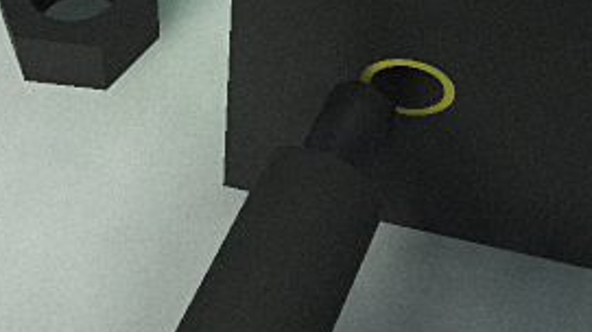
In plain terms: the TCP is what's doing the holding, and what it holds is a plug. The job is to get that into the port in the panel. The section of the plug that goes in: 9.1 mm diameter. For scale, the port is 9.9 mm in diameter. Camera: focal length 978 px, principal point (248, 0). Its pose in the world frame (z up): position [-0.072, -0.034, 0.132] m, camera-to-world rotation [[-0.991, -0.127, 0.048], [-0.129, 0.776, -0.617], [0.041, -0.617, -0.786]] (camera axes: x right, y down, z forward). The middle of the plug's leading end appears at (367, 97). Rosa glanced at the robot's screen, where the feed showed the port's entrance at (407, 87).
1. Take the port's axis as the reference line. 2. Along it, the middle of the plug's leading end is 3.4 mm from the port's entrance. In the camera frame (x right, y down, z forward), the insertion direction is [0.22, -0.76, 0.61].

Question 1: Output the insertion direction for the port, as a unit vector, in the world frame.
[-0.10, -1.00, 0.00]

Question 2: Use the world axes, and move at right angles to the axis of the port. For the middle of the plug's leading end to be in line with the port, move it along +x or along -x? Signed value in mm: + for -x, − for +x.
+4.8

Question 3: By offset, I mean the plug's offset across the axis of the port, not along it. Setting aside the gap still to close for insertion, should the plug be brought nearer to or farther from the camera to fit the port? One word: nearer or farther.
farther

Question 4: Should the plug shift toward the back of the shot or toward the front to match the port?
Toward the back

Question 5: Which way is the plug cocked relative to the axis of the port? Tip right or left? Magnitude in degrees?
right, 13°

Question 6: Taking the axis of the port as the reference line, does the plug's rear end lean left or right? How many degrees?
left, 13°

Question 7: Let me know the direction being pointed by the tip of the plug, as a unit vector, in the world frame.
[-0.32, -0.95, 0.02]

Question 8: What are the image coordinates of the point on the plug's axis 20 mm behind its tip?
(305, 227)

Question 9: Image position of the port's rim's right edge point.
(444, 94)

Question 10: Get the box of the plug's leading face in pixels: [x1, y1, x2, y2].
[344, 80, 391, 113]

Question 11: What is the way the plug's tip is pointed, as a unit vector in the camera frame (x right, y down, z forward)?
[0.44, -0.71, 0.56]

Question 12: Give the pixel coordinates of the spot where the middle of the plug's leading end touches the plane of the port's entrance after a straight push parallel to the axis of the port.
(371, 76)

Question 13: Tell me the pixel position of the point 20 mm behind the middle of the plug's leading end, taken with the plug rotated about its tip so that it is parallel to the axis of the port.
(342, 238)

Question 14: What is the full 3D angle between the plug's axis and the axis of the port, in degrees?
13°
